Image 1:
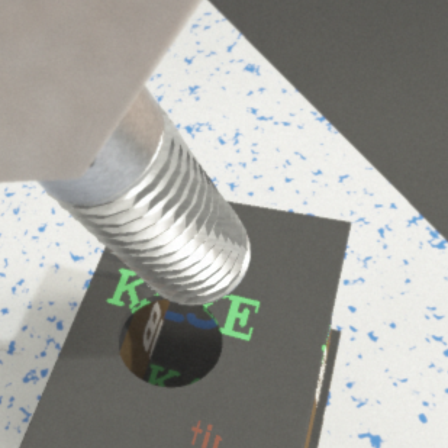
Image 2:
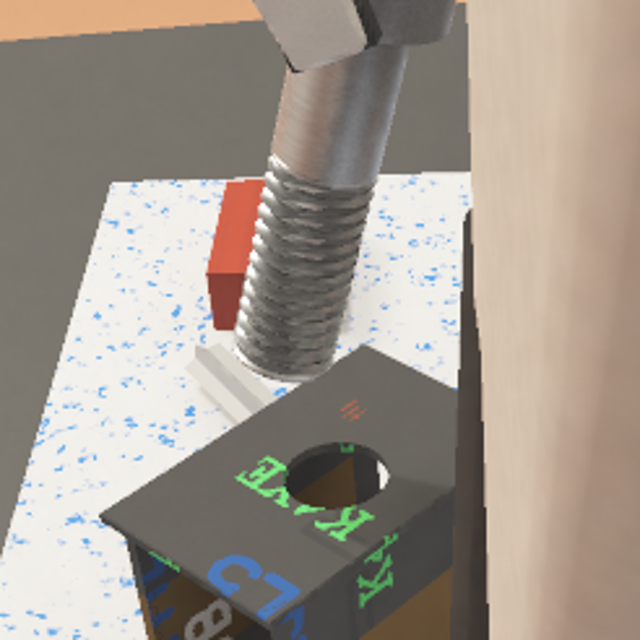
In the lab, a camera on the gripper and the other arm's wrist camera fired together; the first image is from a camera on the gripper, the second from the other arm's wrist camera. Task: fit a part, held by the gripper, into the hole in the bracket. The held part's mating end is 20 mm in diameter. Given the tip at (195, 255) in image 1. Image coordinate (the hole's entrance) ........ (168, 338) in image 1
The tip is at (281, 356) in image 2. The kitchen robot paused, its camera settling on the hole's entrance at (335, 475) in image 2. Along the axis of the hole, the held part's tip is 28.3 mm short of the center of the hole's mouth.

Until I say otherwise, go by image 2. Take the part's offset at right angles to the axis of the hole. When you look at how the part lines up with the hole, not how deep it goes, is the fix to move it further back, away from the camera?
No
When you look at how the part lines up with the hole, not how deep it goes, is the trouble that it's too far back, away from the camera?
Yes
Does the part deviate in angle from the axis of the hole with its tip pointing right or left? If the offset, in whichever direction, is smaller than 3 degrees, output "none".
left
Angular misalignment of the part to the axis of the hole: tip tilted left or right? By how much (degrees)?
left, 17 degrees
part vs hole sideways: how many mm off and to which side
7.8 mm, left
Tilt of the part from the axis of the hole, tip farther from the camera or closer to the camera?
closer
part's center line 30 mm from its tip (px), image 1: (129, 179)
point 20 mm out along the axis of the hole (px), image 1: (155, 288)
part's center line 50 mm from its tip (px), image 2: (335, 116)
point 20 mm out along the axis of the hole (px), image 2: (327, 395)
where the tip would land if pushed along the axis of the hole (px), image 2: (296, 470)
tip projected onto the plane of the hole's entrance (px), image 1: (208, 331)
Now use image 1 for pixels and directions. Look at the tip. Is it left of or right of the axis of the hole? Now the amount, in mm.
right, 8.3 mm
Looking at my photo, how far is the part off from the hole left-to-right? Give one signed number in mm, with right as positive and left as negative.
+8.3 mm
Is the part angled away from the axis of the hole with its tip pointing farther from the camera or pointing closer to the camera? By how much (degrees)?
farther, 8 degrees
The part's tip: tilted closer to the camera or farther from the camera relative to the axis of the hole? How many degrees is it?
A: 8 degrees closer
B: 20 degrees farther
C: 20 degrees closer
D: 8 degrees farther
D
